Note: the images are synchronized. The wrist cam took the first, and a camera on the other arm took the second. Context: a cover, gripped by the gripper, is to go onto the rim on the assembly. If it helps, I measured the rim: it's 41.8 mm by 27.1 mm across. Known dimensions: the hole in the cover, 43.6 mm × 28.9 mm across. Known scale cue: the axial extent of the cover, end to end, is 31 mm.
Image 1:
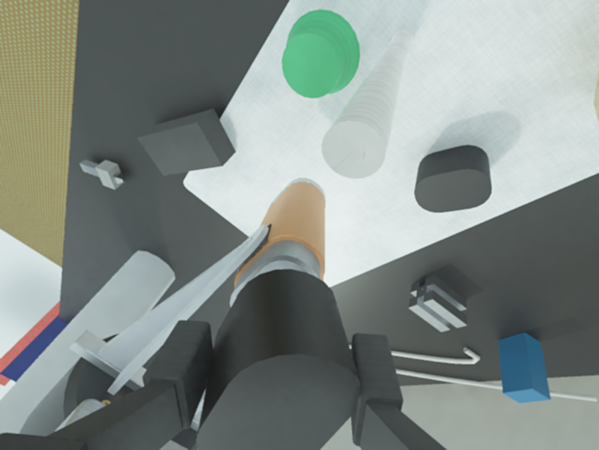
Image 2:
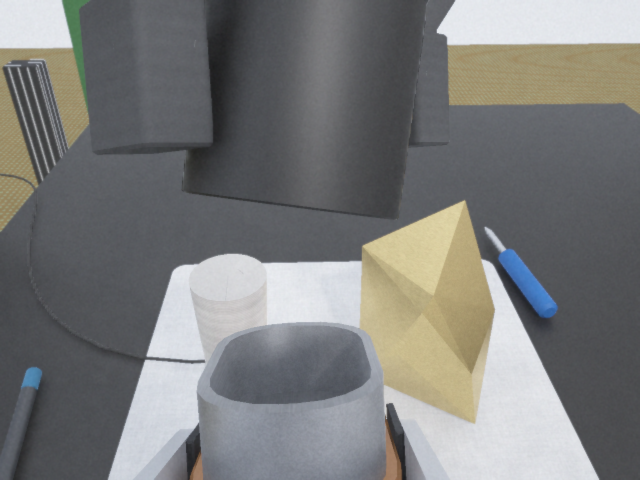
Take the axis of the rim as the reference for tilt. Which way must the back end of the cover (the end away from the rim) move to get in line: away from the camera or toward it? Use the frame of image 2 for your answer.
Toward it
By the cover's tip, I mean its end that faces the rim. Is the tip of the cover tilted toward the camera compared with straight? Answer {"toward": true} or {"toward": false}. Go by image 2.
{"toward": true}
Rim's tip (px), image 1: (273, 296)
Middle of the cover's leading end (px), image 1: (274, 326)
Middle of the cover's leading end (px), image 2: (281, 204)
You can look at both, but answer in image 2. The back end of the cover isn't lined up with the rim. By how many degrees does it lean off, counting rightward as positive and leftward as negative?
+10°
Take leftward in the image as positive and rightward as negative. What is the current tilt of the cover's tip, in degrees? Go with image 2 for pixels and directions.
10°
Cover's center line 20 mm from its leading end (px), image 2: (296, 85)
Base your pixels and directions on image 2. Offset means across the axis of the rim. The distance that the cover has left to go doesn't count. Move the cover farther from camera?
No
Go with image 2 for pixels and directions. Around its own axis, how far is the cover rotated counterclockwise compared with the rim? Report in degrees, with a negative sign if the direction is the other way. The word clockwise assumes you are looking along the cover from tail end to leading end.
+14
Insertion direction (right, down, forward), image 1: [0.08, -0.39, 0.92]
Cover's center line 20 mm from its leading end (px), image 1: (276, 380)
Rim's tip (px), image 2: (292, 356)
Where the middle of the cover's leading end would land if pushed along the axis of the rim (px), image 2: (289, 343)
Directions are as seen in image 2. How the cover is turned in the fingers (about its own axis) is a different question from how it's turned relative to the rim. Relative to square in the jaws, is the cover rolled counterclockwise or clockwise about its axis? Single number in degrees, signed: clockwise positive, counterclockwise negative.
+27
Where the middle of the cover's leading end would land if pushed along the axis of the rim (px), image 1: (283, 285)
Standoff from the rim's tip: 24.2 mm
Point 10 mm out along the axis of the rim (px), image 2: (289, 296)
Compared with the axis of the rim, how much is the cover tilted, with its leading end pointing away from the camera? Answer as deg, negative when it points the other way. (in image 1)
-2
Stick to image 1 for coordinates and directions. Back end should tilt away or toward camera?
toward
